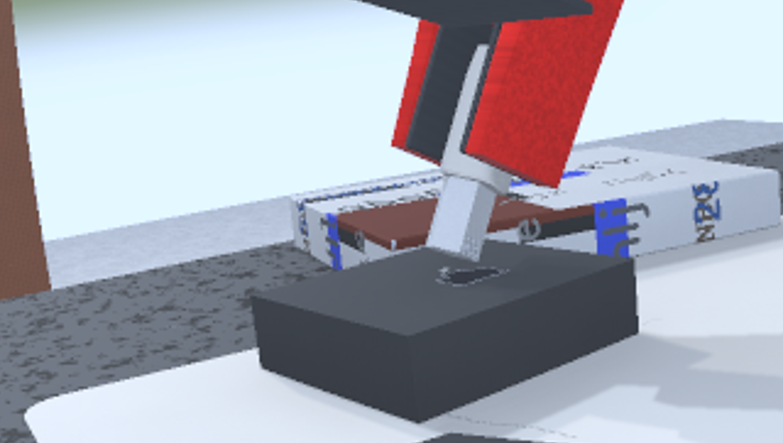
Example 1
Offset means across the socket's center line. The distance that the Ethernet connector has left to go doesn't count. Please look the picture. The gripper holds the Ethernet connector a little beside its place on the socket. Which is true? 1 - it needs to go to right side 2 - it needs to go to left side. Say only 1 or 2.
1
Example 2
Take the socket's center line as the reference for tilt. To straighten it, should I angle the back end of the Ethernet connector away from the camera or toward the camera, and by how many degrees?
Toward the camera, 17 degrees
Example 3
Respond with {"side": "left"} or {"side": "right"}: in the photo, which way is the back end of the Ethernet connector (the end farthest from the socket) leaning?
{"side": "right"}
